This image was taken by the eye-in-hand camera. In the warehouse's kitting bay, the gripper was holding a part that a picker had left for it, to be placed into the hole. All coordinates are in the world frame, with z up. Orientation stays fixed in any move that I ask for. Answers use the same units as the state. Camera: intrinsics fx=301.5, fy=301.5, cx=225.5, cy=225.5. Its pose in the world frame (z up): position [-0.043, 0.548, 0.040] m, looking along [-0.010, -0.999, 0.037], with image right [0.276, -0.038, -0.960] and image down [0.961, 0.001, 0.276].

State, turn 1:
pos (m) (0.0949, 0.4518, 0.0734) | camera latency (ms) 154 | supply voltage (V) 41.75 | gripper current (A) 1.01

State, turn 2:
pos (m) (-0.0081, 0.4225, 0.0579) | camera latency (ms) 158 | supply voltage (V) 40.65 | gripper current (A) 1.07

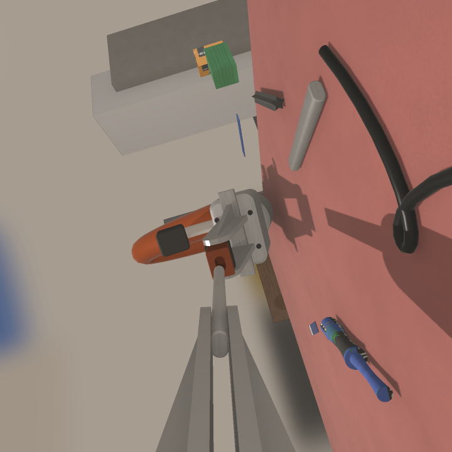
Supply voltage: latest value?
40.65 V
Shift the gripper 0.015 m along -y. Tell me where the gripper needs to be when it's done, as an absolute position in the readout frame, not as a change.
(-0.0081, 0.4075, 0.0579)
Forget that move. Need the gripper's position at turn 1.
(0.0949, 0.4518, 0.0734)
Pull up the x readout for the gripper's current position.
-0.0081
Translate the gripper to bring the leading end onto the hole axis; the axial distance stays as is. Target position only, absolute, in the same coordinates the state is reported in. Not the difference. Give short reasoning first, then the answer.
Now at (-0.0081, 0.4225, 0.0579)
Move by (0.0025, -0.0004, -0.0002)
x: -0.0081 + 0.0025 = -0.0056
y: 0.4225 - 0.0004 = 0.4221
z: 0.0579 - 0.0002 = 0.0577
Answer: (-0.0056, 0.4221, 0.0577)
